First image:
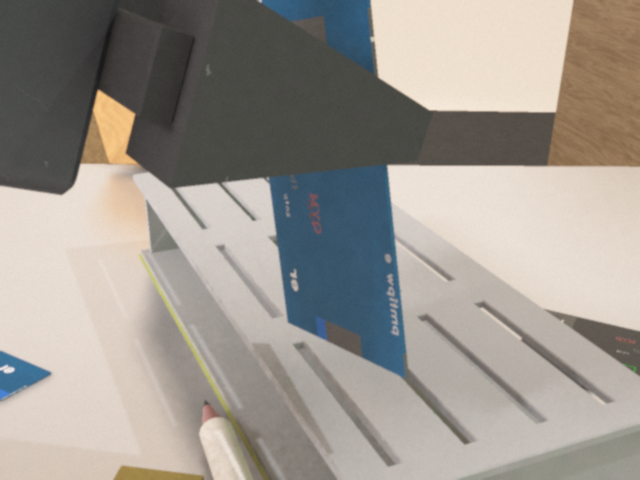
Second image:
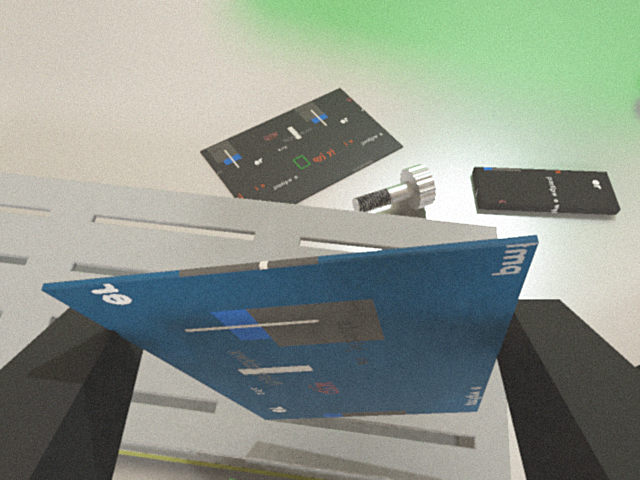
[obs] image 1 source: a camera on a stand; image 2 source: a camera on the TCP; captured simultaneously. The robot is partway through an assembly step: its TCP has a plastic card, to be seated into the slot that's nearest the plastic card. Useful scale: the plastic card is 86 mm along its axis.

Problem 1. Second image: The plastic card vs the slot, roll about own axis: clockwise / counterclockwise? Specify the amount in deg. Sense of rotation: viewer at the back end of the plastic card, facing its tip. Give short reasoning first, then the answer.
Across its tip, its midline runs from (270, 418) to (471, 410)
Matched to the slot, that would run from (272, 405) to (472, 424)
So it's rolled about 7° counterclockwise
Final answer: 7 degrees counterclockwise
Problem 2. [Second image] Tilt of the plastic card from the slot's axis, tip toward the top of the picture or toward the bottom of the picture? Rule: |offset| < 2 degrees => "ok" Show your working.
Tip at (367, 414)
50 mm back along its center line: (330, 359)
If it were straight, that would be at (393, 359)
The difference has a component of 1.7 px toward the top of the picture
At about 5.94 px/mm, that's 1.7 / 5.94 = 0.3 mm
Its back end leans asin(0.3 / 50) = 0° that way
Final answer: ok
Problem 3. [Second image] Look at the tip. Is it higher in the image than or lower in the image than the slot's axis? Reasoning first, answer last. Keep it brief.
Tip at (367, 414), slot at (371, 428)
Gap along the axis ≈ 11.7 mm
Pushed straight in, it lands at (363, 422)
Its miss has a component of 6.3 px toward the top of the picture
Scale that way ≈ 3.83 px/mm
Offset = 6.3 / 3.83 = 1.6 mm
Final answer: Higher
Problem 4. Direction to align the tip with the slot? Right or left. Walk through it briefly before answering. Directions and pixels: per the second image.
Tip at (367, 414), slot at (371, 428)
Gap along the axis ≈ 11.7 mm
Pushed straight in, it lands at (363, 422)
Its miss has a component of 7.4 px left
Scale that way ≈ 3.64 px/mm
Offset = 7.4 / 3.64 = 2.0 mm
Final answer: Right
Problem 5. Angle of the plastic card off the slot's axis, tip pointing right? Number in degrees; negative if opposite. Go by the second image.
12
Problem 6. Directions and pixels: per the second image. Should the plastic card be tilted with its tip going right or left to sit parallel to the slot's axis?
Left
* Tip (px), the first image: (341, 347)
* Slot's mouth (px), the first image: (340, 395)
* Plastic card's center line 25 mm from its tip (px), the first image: (329, 244)
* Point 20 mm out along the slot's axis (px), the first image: (339, 321)
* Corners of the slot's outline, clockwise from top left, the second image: (271, 409), (474, 436), (475, 448), (269, 420)
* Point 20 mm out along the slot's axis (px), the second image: (379, 415)
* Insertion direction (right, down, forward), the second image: [0.00, 0.48, 0.88]
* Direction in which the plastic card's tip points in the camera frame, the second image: [0.21, 0.48, 0.85]
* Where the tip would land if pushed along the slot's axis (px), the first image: (342, 389)
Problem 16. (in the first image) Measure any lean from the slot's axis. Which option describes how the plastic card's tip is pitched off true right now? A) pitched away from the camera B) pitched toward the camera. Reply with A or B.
B
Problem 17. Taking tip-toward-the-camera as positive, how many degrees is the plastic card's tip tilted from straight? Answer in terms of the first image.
10 degrees
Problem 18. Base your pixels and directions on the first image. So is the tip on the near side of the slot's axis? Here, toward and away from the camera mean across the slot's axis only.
No
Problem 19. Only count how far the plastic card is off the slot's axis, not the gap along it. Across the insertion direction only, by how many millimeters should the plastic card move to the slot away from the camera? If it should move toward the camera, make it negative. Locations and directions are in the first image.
-2.6 mm
